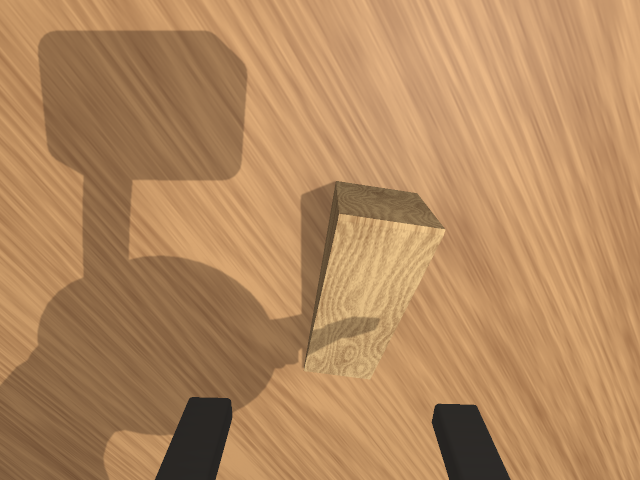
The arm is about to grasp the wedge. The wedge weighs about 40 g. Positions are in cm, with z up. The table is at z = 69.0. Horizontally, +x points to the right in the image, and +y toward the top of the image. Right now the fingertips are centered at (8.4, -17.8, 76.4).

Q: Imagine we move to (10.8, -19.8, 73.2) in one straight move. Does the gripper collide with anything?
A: No

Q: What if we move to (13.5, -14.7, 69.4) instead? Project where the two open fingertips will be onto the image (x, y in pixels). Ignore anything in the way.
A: (392, 209) and (524, 213)

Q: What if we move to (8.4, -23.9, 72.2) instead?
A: (267, 434) and (389, 437)

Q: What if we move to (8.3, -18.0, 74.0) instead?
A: (244, 354) and (407, 358)

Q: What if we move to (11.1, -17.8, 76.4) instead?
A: (334, 408) and (535, 414)

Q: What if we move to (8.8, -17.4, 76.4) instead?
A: (245, 397) and (448, 402)

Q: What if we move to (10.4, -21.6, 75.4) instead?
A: (311, 471) and (472, 476)

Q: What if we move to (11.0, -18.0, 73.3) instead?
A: (328, 338) and (482, 342)
